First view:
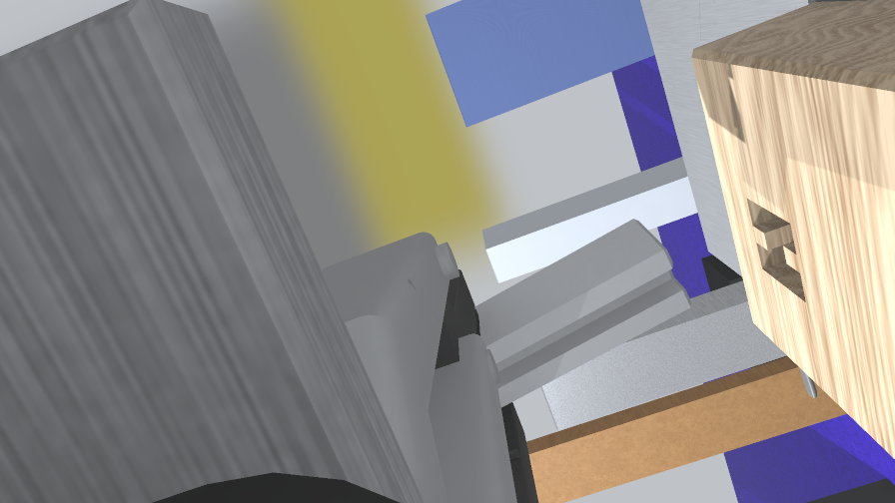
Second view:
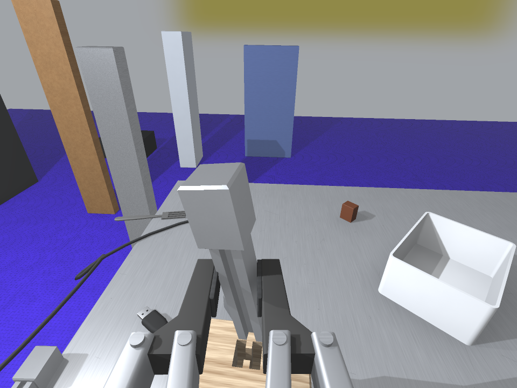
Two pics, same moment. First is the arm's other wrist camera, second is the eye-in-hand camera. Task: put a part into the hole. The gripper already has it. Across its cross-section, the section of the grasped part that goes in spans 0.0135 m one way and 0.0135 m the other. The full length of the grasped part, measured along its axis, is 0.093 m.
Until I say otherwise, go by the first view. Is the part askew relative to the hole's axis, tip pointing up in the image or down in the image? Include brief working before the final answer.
Tip at (664, 260)
30 mm back along its center line: (520, 338)
If it were straight, that would be at (508, 314)
The difference has a component of 26.3 px down in the image
At about 5.39 px/mm, that's 26.3 / 5.39 = 4.9 mm
Its tail end leans asin(4.9 / 30) = 9° that way, so its tip points up in the image
Answer: Up
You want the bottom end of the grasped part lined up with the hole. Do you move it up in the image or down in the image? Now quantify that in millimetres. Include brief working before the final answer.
Tip at (664, 260), hole at (775, 248)
Gap along the axis ≈ 18.1 mm
Pushed straight in, it lands at (762, 225)
Its miss has a component of 25.3 px up in the image
Scale that way ≈ 5.71 px/mm
Offset = 25.3 / 5.71 = 4.4 mm
Answer: 4.4 mm down
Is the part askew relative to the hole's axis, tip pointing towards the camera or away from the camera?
Towards
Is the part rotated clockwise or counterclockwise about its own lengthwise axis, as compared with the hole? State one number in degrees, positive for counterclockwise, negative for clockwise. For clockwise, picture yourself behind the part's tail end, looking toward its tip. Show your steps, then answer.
Across its tip, its midline runs from (652, 234) to (676, 284)
Matched to the hole, that would run from (650, 232) to (677, 286)
So it's rolled about 7° clockwise
Answer: -7
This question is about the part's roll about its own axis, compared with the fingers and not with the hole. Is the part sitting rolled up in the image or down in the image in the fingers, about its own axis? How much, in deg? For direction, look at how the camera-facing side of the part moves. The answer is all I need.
14° down
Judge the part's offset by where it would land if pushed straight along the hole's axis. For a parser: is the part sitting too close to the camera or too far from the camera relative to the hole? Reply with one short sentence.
It is too far from the camera.
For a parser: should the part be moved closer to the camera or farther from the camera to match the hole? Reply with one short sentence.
It should be moved closer to the camera.
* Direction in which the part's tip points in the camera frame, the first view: [0.86, -0.49, -0.13]
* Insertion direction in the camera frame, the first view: [0.93, -0.34, -0.10]
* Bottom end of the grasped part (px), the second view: (254, 328)
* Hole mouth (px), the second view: (247, 354)
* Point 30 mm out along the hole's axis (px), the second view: (247, 319)
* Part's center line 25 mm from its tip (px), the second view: (246, 297)
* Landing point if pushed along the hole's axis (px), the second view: (254, 348)
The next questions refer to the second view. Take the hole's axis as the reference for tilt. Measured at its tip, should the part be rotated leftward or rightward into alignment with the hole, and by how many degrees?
Leftward, 10°
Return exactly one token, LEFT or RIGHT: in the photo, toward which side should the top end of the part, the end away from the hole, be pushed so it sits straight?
RIGHT
